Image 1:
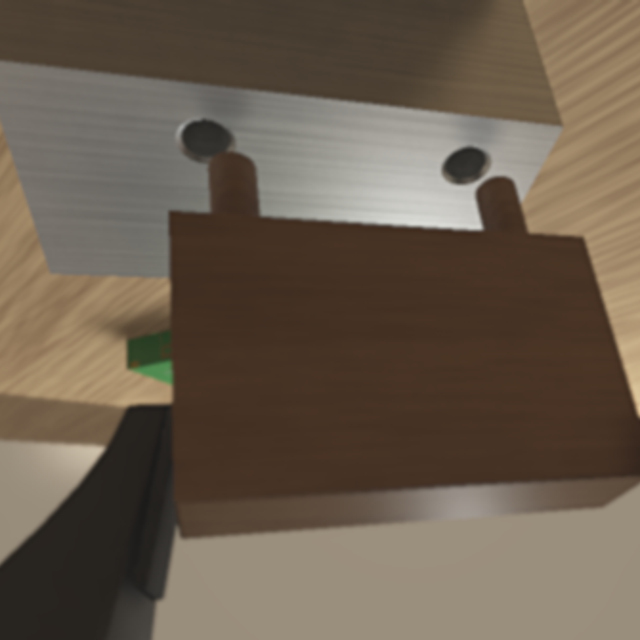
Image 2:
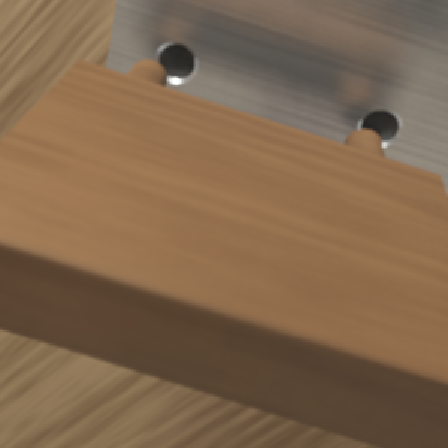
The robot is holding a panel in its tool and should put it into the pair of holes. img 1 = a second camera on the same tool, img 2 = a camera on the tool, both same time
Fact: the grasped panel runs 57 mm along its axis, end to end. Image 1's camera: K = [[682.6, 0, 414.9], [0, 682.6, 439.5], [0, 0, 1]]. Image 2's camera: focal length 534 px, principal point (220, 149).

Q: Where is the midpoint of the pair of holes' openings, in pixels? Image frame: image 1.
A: (343, 155)
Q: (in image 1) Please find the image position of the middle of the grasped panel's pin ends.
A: (371, 178)
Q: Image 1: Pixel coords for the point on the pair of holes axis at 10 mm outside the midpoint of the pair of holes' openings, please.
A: (351, 201)
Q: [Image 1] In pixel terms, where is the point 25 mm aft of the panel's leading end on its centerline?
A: (392, 306)
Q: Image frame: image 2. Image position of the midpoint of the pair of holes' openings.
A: (278, 96)
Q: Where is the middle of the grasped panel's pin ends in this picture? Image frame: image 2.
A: (256, 109)
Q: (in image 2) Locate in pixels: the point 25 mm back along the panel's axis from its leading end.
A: (241, 183)
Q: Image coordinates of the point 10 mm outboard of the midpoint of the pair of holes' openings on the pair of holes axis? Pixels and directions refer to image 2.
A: (275, 119)
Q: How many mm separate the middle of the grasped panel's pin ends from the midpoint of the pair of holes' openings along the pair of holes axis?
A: 6 mm
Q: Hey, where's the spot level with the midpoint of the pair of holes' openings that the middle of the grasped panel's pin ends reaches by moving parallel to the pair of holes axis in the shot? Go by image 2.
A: (259, 96)
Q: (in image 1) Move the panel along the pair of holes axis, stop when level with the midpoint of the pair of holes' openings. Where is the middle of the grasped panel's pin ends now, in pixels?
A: (366, 151)
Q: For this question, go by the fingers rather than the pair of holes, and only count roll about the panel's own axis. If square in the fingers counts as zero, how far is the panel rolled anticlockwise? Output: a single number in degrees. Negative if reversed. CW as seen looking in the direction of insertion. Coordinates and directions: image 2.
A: -15
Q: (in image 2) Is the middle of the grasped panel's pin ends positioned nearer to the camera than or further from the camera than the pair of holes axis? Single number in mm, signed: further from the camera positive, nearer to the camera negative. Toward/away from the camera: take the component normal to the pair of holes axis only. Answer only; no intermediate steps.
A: 1
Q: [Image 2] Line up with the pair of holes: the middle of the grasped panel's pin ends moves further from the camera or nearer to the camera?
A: Nearer
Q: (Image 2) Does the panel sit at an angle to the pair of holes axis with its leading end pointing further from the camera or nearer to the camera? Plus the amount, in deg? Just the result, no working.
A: 0 degrees
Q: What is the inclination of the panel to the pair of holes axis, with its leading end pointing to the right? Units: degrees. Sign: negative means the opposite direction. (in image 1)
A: 0
